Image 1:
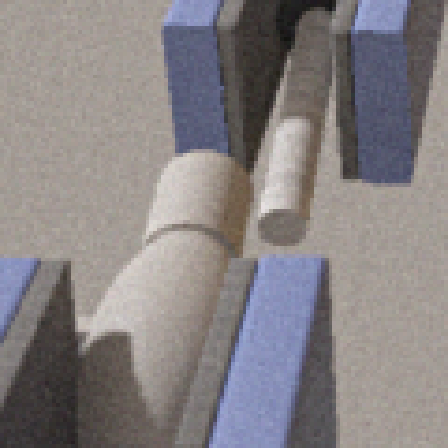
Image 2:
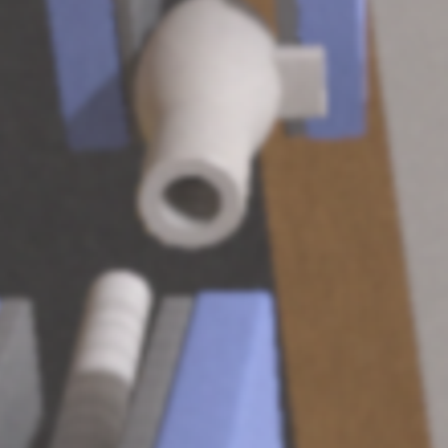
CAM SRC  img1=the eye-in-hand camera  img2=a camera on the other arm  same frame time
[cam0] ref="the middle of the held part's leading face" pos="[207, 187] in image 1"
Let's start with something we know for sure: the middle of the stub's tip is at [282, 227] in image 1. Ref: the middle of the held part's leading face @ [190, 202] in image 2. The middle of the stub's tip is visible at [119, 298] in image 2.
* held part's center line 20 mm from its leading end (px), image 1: [175, 320]
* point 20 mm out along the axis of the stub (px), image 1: [257, 362]
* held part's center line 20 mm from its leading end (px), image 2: [206, 105]
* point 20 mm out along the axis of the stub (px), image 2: [142, 194]
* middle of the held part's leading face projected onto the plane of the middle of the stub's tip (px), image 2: [188, 218]
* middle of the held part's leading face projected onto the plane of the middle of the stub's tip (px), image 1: [211, 169]

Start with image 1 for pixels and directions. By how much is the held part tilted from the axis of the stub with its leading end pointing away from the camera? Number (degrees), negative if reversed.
0.9

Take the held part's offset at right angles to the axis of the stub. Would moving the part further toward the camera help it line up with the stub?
No

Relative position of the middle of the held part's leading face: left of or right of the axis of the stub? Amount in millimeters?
8.5 mm left

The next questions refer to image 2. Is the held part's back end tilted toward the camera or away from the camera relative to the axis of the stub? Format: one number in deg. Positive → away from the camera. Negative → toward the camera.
-0.7

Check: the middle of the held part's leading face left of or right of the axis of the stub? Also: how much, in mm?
4.6 mm right

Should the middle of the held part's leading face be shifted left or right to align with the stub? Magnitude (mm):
4.6 mm left
